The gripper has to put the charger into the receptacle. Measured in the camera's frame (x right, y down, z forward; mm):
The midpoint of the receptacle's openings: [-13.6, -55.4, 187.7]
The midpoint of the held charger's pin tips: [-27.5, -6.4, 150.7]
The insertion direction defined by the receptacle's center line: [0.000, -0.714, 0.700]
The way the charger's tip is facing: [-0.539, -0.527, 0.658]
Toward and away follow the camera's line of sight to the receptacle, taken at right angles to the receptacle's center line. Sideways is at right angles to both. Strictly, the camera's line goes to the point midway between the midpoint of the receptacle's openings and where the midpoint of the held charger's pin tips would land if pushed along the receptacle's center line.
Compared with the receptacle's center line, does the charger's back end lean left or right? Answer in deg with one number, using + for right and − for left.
30
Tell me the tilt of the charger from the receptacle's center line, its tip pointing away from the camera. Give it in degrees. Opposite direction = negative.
14
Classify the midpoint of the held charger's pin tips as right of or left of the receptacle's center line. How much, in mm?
12.0 mm left
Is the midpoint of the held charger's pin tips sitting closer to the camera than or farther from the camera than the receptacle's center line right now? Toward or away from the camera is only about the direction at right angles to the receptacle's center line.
farther
